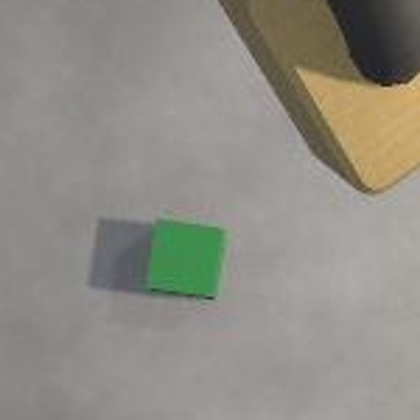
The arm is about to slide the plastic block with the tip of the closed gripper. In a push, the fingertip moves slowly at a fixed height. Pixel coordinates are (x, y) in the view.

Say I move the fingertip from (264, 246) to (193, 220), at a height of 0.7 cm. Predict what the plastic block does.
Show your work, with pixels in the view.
In the view, it goes mostly left.
The center of mass is at (186, 260).
The push's line passes above the center of mass.
Pushing left, above the center of mass, turns it counterclockwise.
Answer: It slides, and turns counterclockwise by about 50° (seen from above).
